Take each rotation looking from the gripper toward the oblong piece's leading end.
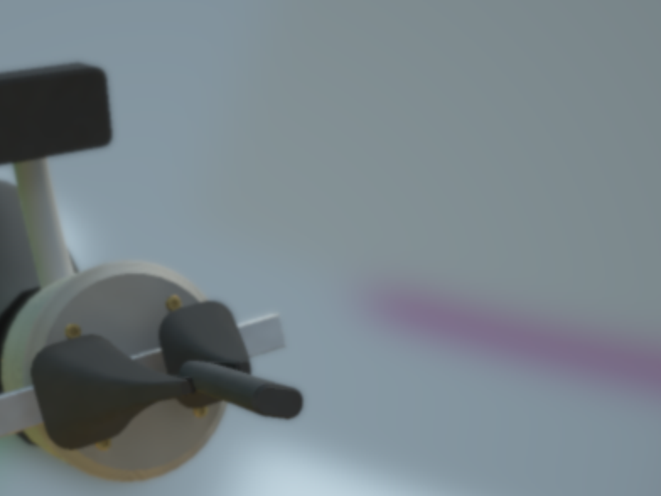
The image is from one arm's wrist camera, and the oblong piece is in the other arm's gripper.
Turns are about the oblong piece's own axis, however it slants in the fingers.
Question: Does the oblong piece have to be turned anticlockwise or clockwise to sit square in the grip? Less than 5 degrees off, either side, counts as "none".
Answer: Clockwise
